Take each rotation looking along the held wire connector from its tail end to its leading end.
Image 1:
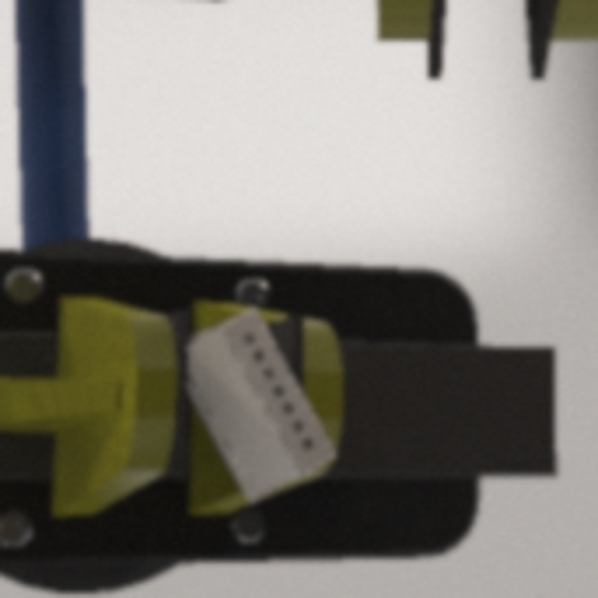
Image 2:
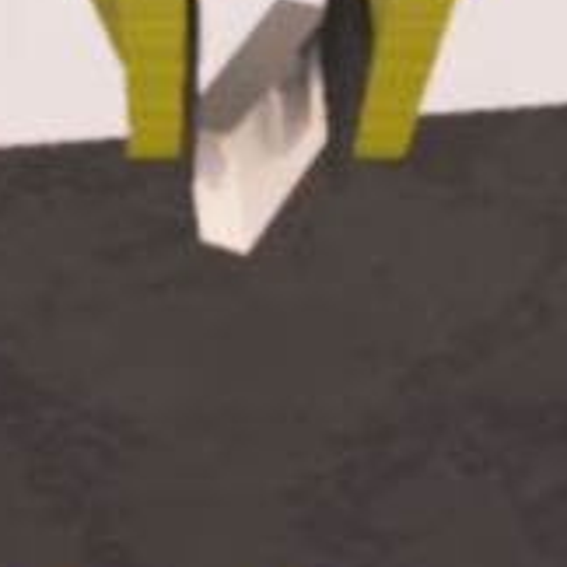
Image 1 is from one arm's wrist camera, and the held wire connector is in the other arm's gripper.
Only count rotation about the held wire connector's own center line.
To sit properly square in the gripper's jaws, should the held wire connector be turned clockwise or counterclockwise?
counterclockwise

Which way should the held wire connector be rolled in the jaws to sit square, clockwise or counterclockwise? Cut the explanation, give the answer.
counterclockwise

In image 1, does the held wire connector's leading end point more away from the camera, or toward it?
toward
